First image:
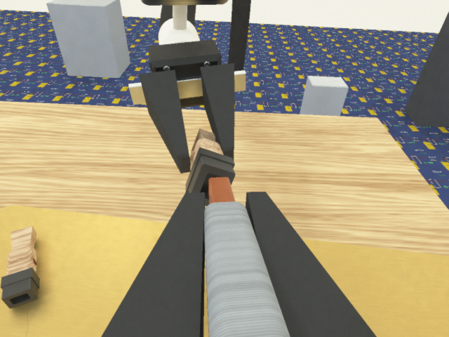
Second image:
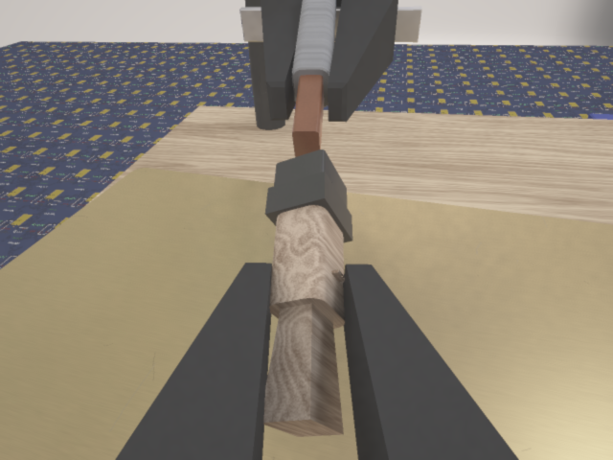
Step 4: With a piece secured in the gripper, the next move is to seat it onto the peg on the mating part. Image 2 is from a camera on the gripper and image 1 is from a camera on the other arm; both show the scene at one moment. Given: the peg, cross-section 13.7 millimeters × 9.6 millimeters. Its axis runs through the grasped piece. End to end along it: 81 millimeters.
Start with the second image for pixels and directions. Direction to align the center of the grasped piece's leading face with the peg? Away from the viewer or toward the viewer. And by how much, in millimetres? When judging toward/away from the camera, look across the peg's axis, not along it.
Toward, 3 mm
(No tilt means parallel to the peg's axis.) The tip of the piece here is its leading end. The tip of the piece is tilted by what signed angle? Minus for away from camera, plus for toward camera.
-2°
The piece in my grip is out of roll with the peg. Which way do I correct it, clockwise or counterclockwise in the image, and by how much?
Clockwise, by 21°.
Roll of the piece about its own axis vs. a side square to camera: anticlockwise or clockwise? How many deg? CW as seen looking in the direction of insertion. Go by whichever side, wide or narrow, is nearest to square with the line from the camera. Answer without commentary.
Anticlockwise, 26°
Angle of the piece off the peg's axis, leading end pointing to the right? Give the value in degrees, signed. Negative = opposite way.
-2
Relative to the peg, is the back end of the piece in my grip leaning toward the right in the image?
Yes
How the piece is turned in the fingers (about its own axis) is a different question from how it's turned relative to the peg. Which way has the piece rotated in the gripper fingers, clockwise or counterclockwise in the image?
Counterclockwise
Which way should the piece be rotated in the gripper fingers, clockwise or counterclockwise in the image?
Clockwise
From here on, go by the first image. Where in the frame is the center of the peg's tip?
(219, 190)
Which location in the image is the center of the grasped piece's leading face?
(212, 187)
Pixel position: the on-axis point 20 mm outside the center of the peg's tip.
(216, 175)
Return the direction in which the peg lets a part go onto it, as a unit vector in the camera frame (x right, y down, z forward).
[0.11, 0.32, -0.94]
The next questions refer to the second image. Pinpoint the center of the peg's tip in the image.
(306, 145)
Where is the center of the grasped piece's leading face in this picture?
(312, 176)
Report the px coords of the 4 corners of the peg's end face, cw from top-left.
(291, 131), (318, 131), (320, 158), (295, 158)
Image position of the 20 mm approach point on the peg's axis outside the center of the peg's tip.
(302, 188)
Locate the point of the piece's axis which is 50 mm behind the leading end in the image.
(307, 308)
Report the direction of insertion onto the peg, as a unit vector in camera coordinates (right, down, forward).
[0.05, -0.83, 0.56]
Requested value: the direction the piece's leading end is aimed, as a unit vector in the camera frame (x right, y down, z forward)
[0.02, -0.81, 0.59]
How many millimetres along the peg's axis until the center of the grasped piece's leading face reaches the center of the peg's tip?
12 mm
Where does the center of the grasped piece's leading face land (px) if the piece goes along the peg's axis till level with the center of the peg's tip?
(314, 151)
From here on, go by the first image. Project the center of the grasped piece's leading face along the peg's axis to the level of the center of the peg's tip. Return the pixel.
(213, 197)
